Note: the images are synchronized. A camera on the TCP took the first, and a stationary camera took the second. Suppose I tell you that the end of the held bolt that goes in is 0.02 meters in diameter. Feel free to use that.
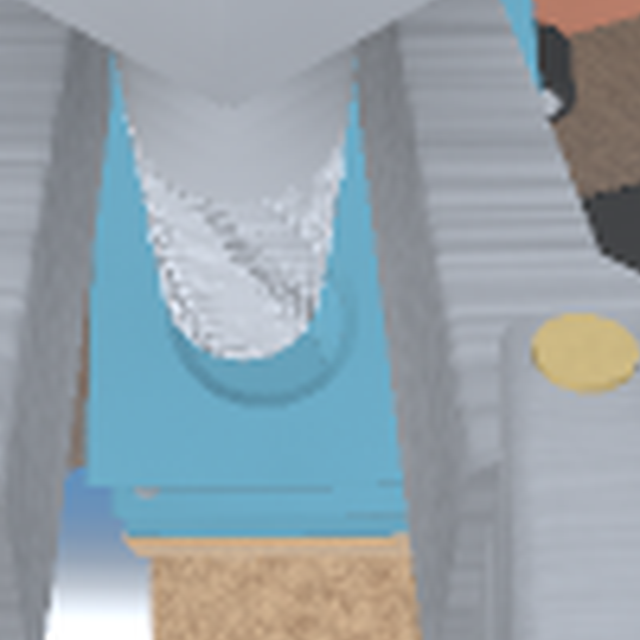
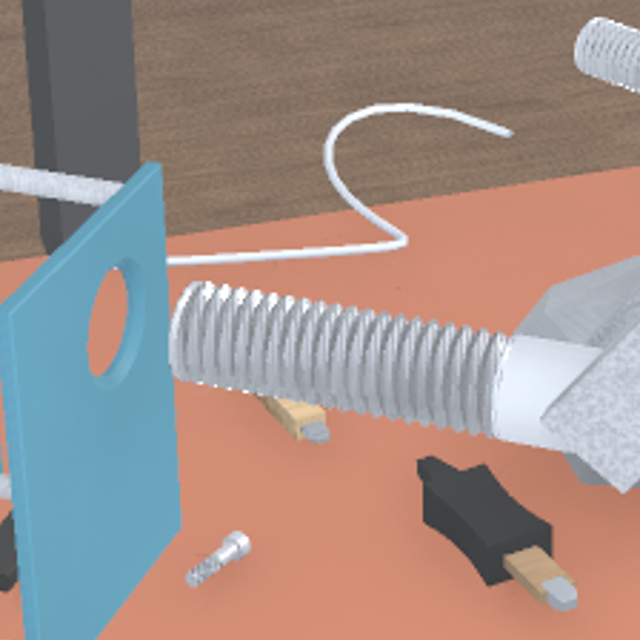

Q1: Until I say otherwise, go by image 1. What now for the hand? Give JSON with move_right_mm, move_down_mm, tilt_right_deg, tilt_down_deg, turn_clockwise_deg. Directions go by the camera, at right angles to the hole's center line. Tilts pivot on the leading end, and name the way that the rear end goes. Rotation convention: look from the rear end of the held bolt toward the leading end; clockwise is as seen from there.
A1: {"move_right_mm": 2.8, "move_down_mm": 0.4, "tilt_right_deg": 1, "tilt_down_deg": 0, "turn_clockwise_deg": 0}
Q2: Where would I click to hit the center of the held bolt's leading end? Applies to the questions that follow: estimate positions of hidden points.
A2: (243, 286)
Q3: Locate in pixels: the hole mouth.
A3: (263, 314)
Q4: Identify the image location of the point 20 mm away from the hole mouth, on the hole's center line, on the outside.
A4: (266, 276)
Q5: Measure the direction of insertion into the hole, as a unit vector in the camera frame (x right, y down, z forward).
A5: [0.00, 0.43, 0.90]
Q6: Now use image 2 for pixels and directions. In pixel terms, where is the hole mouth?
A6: (117, 323)
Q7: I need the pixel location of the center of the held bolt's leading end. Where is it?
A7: (187, 330)
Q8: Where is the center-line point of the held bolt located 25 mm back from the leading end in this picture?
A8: (310, 351)
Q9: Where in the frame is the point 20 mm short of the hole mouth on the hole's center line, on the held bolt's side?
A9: (214, 340)
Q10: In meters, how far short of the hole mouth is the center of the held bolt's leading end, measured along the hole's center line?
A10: 0.0133 m
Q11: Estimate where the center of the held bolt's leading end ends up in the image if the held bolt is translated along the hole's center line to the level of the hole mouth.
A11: (124, 319)
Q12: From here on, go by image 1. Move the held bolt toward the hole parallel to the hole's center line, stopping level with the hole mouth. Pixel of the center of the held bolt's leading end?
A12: (242, 310)
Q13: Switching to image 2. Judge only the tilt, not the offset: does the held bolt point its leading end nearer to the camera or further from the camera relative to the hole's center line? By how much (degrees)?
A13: 1° nearer
